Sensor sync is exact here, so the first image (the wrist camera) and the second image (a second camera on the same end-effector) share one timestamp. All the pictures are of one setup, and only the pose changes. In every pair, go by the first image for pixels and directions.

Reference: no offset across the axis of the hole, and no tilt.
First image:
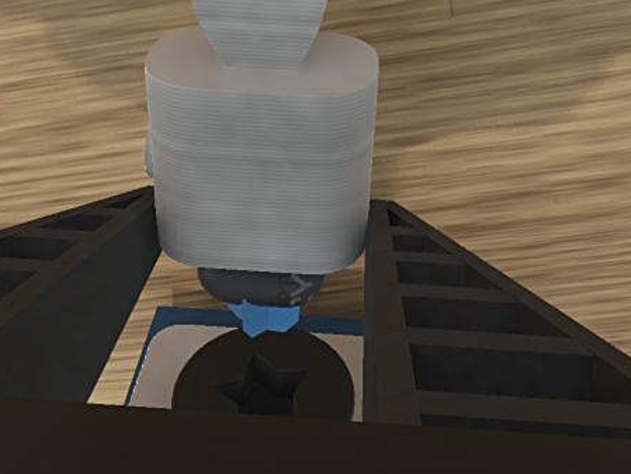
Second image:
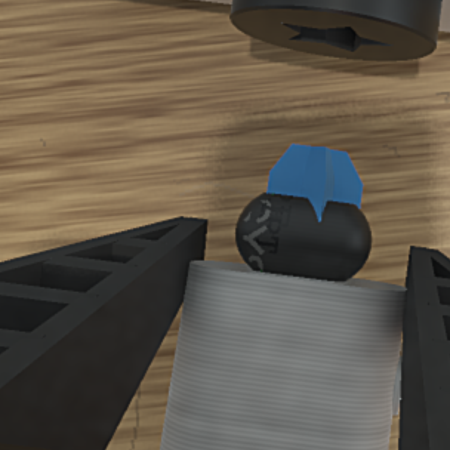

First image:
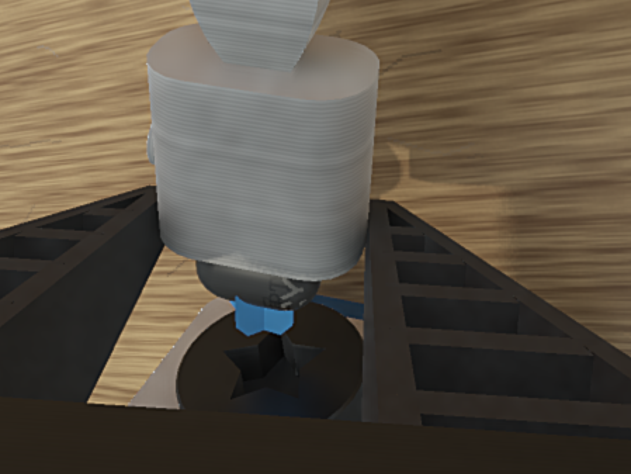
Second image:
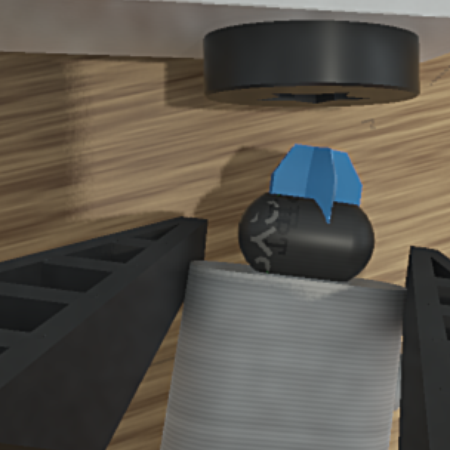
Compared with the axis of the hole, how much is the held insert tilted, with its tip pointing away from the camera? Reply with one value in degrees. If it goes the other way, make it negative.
5
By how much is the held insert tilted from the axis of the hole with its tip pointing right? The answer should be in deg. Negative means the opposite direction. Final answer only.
-7

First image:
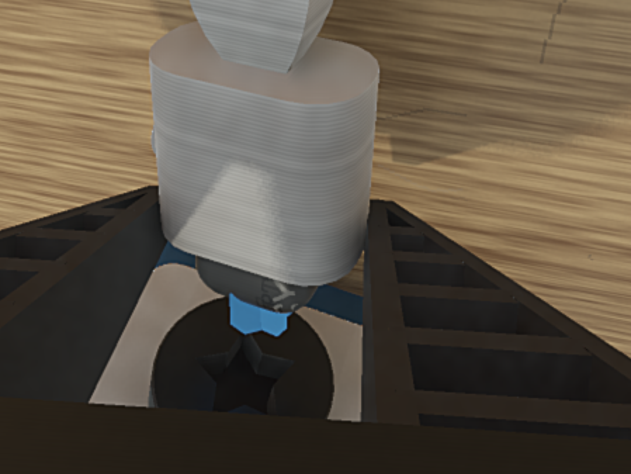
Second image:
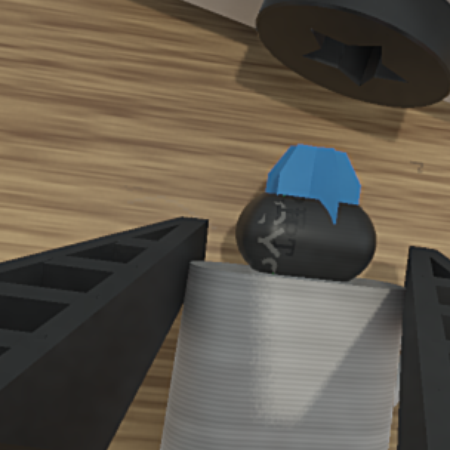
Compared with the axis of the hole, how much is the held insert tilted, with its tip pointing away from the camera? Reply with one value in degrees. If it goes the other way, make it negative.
-12
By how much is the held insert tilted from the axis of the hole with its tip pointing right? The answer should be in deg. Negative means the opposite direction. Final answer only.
12

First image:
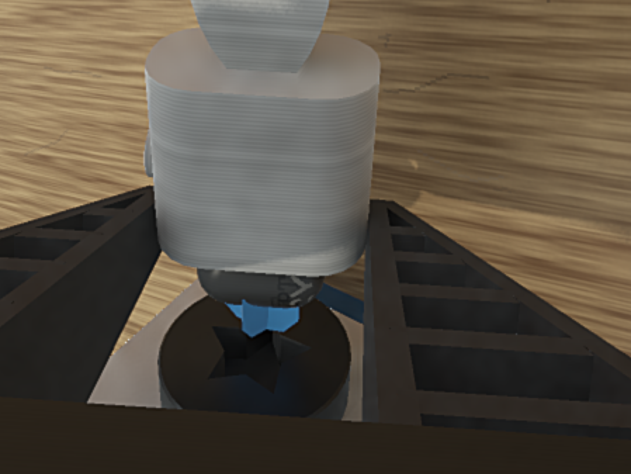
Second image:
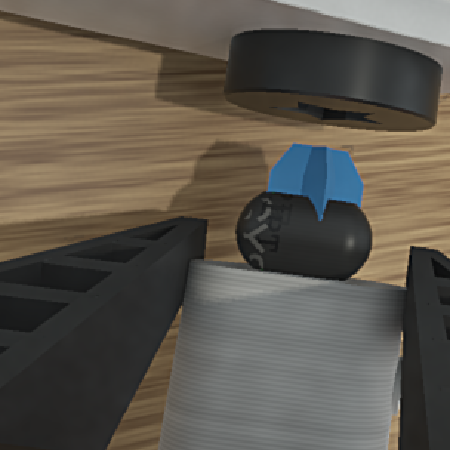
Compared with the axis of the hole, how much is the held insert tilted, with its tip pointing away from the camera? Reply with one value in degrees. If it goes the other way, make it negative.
1
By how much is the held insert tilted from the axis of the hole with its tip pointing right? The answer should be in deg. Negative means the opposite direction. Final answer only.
0

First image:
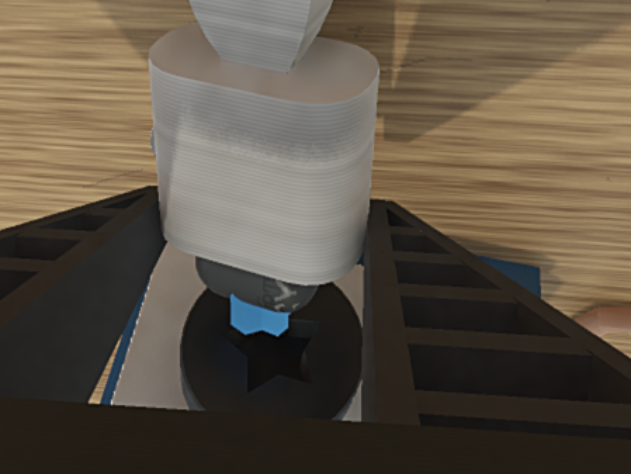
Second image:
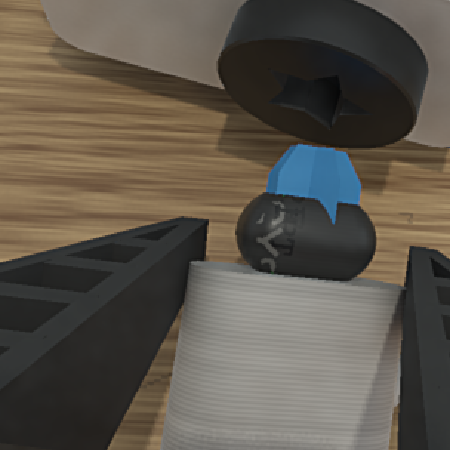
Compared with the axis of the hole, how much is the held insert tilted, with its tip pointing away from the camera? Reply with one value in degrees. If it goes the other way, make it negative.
-20
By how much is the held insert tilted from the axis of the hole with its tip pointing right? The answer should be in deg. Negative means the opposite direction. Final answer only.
8
